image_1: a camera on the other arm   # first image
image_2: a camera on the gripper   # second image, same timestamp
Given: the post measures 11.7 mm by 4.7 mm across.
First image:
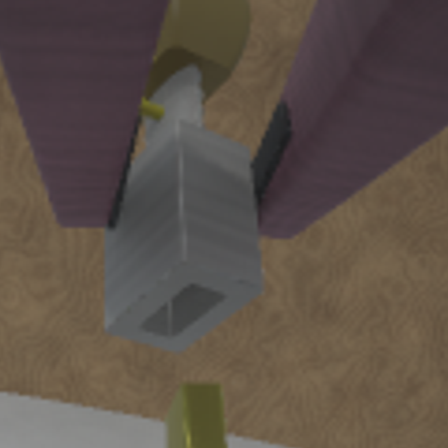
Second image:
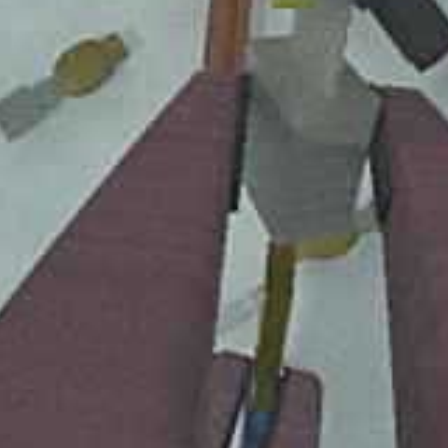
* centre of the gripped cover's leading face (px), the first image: (181, 312)
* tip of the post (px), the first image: (192, 402)
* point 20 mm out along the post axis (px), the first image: (182, 256)
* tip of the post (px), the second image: (280, 267)
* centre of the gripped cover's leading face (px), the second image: (288, 198)
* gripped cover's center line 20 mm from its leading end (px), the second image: (308, 87)
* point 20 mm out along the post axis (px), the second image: (293, 177)
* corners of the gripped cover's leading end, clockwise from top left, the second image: (232, 165), (301, 156), (350, 233), (274, 248)
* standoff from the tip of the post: 13.4 mm
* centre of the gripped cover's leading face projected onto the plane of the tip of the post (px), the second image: (280, 255)
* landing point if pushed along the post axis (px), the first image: (187, 410)
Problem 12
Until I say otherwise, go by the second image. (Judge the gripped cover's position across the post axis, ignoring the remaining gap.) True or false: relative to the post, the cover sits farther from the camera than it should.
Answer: True
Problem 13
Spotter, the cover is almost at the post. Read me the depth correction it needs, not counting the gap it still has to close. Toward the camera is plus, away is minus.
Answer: +2.6 mm
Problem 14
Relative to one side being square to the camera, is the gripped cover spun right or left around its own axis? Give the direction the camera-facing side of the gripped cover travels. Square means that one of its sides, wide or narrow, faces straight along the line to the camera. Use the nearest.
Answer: right
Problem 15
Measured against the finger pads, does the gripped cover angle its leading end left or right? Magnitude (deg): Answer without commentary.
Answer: 2° left
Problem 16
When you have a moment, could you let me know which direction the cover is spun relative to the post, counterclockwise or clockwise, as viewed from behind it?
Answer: Counterclockwise
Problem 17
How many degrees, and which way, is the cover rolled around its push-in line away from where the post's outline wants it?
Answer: 22° counterclockwise.
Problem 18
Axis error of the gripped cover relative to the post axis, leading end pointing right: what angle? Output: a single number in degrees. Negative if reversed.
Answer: -2
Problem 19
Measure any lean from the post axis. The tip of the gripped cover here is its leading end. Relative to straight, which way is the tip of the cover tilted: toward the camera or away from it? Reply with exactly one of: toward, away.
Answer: toward
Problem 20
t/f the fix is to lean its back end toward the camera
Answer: true
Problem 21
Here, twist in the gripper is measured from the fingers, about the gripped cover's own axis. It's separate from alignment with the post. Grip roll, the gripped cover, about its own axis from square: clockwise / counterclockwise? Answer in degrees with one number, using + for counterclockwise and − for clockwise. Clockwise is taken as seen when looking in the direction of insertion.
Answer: 22
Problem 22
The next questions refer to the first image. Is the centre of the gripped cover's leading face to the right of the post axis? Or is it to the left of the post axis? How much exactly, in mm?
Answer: 0.6 mm left
